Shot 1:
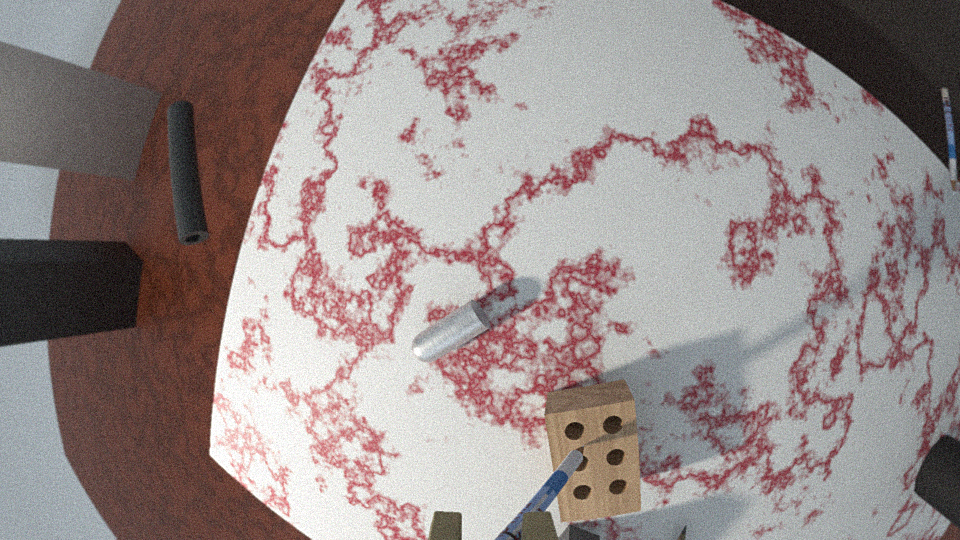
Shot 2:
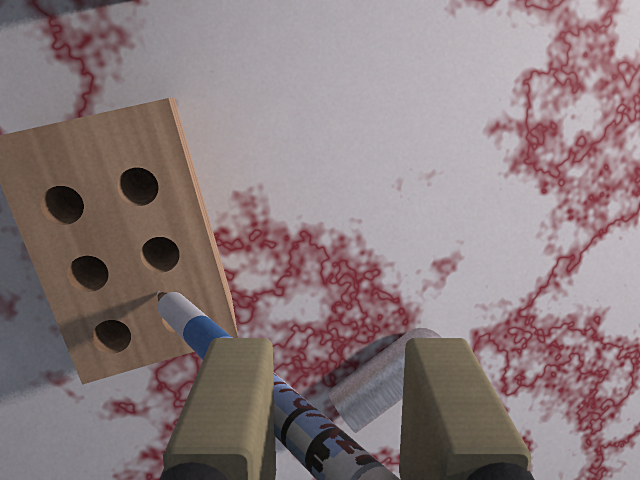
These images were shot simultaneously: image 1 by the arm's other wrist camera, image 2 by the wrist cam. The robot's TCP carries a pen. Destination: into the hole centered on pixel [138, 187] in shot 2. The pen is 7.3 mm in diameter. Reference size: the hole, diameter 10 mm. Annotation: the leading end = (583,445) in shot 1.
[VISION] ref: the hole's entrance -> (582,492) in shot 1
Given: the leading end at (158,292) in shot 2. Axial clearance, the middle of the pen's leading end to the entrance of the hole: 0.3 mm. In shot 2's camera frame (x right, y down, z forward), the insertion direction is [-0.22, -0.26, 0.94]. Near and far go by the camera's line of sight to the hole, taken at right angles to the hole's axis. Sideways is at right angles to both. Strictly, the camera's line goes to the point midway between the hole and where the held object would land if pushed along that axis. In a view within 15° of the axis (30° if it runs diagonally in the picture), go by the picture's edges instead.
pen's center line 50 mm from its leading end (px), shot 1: (541,500)
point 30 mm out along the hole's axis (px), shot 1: (583,527)
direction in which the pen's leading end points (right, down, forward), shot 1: [0.55, -0.05, 0.84]
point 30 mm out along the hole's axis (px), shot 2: (121,211)
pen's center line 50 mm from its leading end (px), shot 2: (233,363)
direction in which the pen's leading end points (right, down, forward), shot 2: [-0.54, -0.19, 0.82]
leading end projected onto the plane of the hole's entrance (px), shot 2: (158,292)
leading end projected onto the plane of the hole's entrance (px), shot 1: (583,445)
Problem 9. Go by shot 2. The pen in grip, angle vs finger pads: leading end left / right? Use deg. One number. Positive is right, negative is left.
-33
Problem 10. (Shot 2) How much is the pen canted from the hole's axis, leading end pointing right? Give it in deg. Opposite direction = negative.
-18
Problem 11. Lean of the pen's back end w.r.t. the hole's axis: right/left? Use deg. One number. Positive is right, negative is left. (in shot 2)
18
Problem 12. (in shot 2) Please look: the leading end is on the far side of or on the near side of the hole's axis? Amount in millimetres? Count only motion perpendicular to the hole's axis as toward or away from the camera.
far side, 25.9 mm
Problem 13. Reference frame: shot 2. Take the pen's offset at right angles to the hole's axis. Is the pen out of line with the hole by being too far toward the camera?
No
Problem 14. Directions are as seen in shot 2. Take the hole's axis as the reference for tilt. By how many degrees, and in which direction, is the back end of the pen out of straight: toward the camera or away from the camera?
10°, toward the camera
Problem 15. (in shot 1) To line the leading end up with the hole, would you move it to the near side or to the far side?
far side
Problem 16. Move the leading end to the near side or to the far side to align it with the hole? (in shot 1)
far side
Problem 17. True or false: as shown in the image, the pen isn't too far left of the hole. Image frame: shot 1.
True
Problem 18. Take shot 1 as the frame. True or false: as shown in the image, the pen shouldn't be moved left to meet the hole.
False
